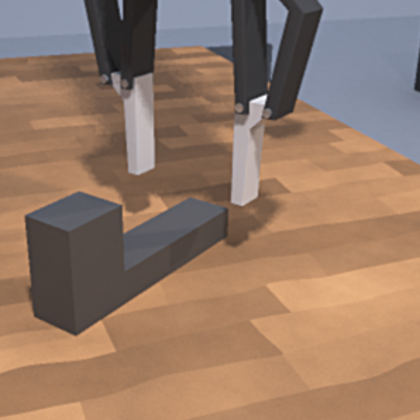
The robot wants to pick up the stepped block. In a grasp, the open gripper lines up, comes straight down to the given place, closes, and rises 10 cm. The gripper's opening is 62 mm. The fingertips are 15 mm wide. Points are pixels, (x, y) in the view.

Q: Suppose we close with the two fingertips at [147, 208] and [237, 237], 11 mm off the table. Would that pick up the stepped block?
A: Yes
